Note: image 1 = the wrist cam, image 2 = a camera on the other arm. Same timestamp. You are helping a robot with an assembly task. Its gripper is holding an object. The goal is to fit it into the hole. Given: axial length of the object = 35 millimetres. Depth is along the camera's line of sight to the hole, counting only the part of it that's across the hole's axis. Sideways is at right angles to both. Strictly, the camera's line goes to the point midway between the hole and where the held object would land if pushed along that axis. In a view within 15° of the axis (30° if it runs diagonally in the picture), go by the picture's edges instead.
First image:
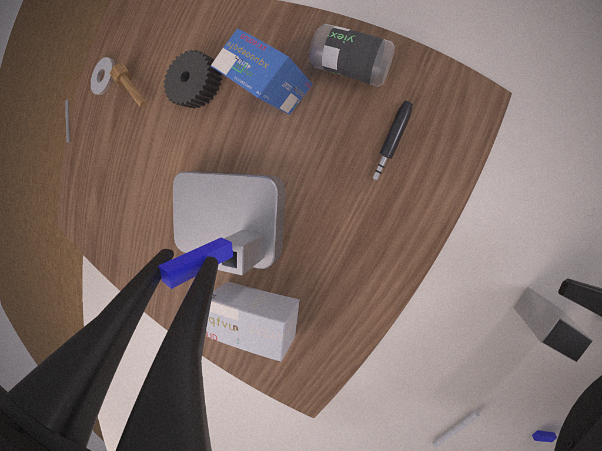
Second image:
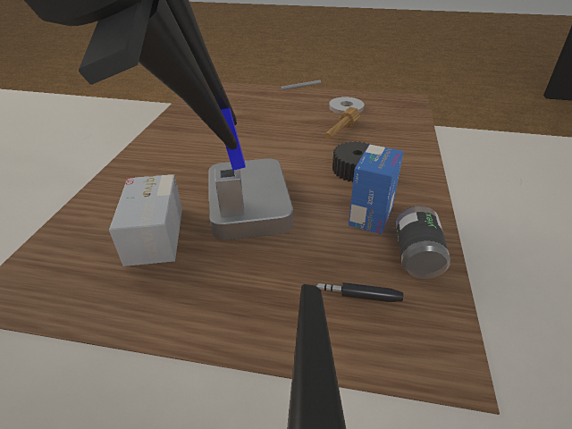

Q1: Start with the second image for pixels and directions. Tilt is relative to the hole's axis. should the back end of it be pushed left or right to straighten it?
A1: right
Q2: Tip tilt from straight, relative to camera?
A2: 19° toward the camera.
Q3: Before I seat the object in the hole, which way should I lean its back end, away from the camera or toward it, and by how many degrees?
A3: Toward the camera, by 19 degrees.
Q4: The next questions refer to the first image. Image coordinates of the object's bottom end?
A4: [227, 246]
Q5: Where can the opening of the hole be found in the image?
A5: [229, 258]
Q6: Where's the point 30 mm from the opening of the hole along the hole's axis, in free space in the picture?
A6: [193, 280]
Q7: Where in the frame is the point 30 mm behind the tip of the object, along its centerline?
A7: [174, 272]
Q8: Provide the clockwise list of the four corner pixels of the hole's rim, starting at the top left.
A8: [221, 249], [236, 252], [236, 268], [222, 264]
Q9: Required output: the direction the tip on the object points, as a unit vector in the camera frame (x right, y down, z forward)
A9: [0.58, -0.30, 0.76]
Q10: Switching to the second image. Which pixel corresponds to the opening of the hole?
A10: [227, 173]
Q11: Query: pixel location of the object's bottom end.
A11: [239, 167]
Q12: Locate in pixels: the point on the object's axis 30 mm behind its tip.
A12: [225, 117]
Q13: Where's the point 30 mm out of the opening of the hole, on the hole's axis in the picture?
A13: [221, 127]
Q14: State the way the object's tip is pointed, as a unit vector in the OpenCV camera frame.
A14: [0.22, 0.91, 0.36]
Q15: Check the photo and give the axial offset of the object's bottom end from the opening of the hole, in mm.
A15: 4 mm
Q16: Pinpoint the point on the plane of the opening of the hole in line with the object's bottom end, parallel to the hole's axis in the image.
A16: [239, 172]
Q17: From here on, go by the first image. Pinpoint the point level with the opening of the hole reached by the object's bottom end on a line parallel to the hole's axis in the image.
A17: [230, 244]
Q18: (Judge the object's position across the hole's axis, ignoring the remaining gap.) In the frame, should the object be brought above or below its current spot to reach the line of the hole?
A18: Below
